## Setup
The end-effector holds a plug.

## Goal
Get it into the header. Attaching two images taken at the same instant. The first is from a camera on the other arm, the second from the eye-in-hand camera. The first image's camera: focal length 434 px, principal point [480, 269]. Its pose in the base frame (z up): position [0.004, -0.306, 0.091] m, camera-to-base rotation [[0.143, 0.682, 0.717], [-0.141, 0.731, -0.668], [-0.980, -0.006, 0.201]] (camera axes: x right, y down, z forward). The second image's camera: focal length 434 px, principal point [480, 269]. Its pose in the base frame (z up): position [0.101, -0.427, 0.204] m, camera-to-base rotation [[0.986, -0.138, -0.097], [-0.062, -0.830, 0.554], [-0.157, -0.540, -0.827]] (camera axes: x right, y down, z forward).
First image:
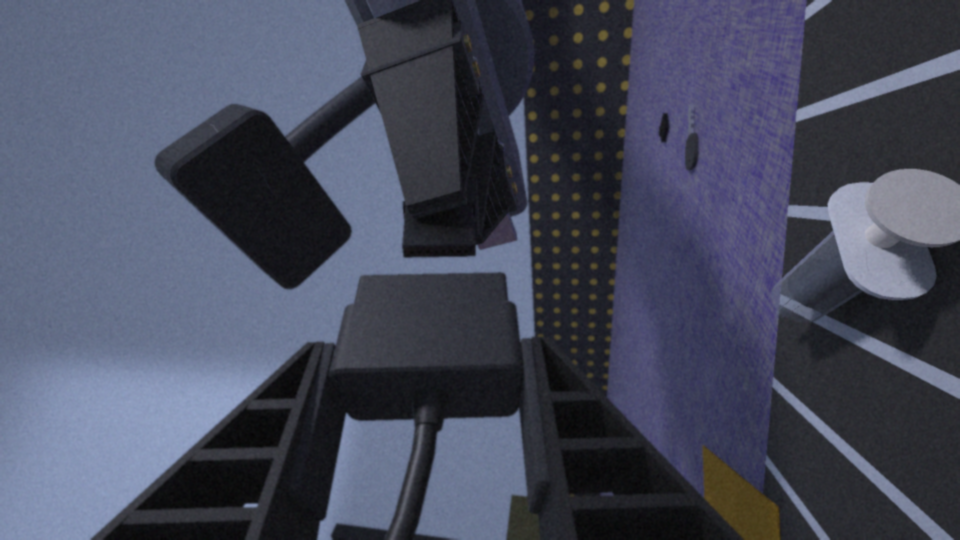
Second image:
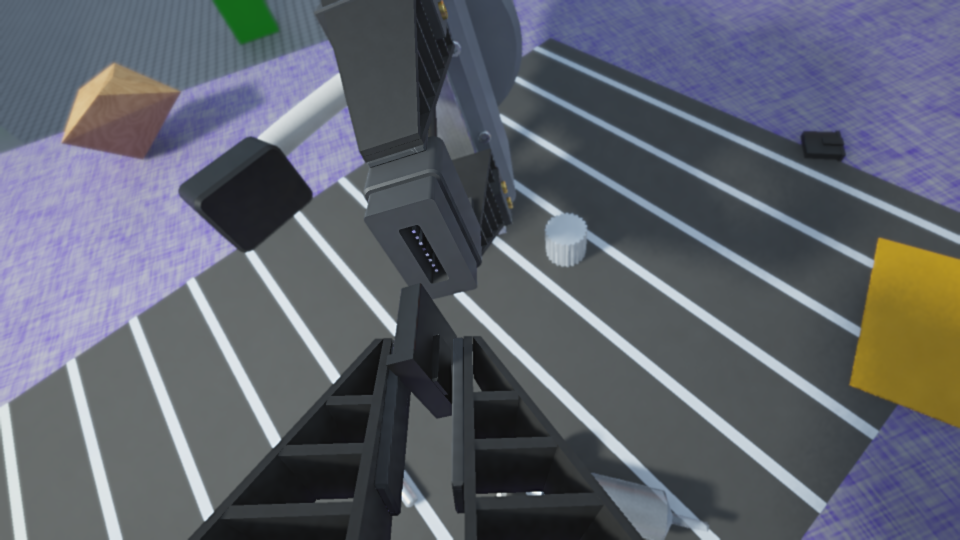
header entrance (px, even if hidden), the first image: [435, 299]
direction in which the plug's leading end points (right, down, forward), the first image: [0.07, 0.71, -0.70]
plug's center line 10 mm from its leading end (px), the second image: [428, 352]
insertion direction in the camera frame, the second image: [-0.03, -0.72, 0.69]
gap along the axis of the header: 17.9 mm
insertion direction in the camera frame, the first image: [0.03, 0.72, -0.69]
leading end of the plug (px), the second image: [430, 313]
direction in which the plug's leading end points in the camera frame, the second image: [-0.03, -0.69, 0.72]
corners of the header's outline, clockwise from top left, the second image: [397, 230], [418, 224], [449, 279], [431, 284]
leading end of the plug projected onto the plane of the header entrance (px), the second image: [434, 254]

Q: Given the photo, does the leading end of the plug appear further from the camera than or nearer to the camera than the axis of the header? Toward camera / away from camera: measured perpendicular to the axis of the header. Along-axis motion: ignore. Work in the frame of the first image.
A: further

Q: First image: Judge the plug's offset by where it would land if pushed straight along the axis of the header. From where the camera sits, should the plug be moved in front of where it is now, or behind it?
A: in front

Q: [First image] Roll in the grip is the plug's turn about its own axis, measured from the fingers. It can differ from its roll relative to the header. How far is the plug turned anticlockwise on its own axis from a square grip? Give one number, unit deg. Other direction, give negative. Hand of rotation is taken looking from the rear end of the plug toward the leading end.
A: 20.3
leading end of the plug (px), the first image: [439, 251]
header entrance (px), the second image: [425, 256]
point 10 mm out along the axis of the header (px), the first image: [437, 267]
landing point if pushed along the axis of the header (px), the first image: [436, 305]
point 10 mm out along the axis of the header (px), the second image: [422, 287]

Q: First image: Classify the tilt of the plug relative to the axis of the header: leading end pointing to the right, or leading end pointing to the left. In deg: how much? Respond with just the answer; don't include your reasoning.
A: 2.3° right

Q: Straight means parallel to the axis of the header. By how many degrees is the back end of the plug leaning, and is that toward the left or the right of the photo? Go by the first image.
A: 2.3°, toward the left.

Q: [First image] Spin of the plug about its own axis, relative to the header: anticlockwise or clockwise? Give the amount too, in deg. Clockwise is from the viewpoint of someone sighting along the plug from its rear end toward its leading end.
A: 2.4° anticlockwise
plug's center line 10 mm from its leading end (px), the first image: [439, 226]

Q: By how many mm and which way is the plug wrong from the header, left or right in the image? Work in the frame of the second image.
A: 2.1 mm right
